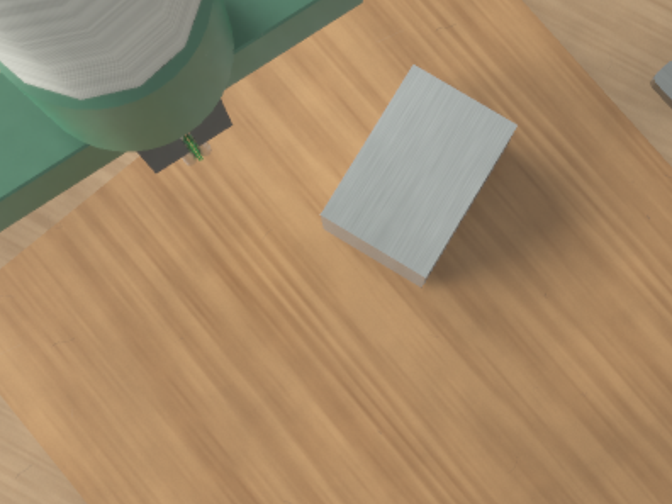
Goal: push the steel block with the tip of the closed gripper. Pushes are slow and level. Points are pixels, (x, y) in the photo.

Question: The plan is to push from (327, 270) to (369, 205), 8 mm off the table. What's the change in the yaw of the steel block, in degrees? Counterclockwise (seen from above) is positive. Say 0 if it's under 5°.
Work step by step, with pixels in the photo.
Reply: In the photo, it goes mostly up.
The center of mass is at (417, 178). Projected to the push's height, it's at (416, 184).
The push's line passes left of the center of mass.
Pushing up, left of the center of mass, turns it clockwise.
Answer: -16
